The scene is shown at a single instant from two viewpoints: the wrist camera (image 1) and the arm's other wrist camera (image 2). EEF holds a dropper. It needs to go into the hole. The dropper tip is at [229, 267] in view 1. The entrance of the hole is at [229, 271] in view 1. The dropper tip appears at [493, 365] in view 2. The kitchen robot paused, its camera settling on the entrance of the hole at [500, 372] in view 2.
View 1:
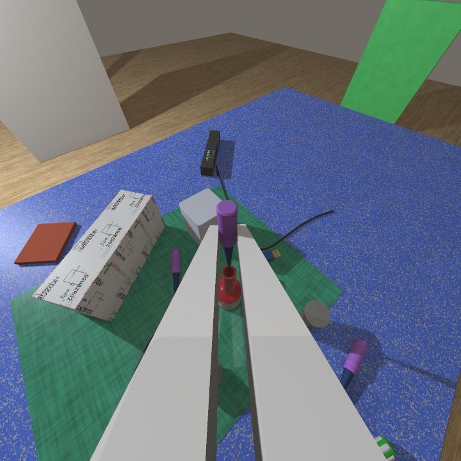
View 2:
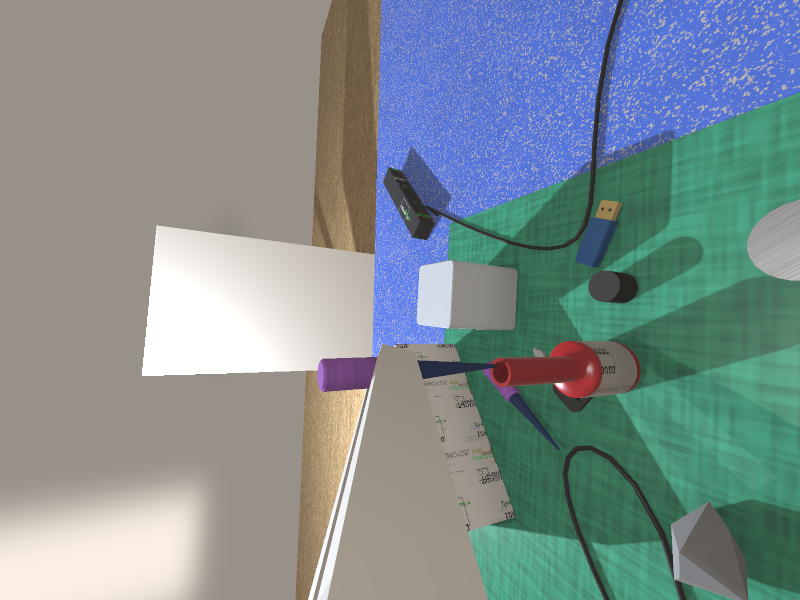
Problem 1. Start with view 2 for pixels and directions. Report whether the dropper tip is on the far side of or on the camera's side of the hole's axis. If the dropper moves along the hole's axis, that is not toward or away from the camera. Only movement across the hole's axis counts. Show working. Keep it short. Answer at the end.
View 2: tip at [493, 365], hole at [500, 372]
View 1: tip at [229, 267], hole at [229, 271]
Let g be the gap along the axis, d the offset away from view 2's camera, and s the offset downward in view 2
s ≈ -3.4 mm
In view 2 it looks 3.0 mm out along the axis: 0.73 g + 0.68 d + 0.01 s = 3.0
In view 1 it looks -0.2 mm across the axis (right is positive): -0.8 d - 0.6 s = -0.2
Solving: g = 1.5 mm, d = 2.8 mm
Answer: Far side
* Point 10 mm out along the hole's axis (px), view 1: [229, 267]
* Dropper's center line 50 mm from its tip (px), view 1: [228, 241]
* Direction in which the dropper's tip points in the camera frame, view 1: [0.01, 0.57, 0.82]
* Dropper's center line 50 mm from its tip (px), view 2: [410, 370]
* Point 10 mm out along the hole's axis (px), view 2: [485, 372]
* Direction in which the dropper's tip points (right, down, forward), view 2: [0.90, 0.04, 0.43]
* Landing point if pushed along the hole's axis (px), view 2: [495, 365]
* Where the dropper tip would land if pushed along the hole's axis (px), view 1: [229, 267]
